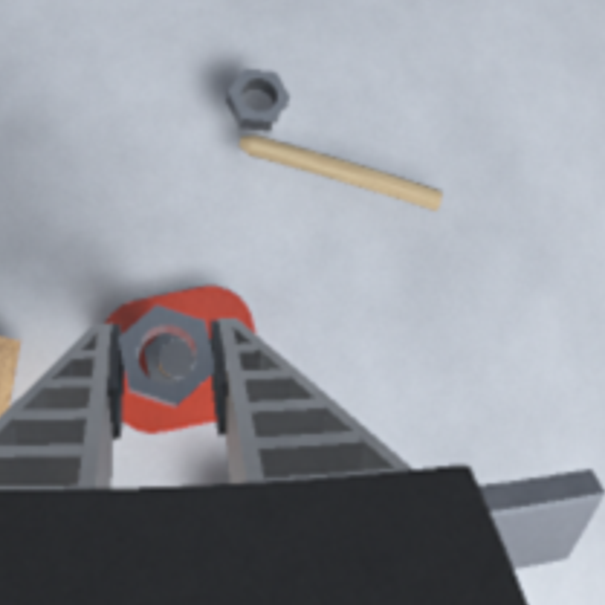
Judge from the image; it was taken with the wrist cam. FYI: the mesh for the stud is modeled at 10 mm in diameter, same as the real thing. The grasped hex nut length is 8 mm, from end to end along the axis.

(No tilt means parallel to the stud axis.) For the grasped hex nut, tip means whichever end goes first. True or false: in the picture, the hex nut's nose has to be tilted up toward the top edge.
True
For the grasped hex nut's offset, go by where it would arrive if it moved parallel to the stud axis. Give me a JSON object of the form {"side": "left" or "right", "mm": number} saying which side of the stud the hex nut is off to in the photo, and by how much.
{"side": "left", "mm": 3}
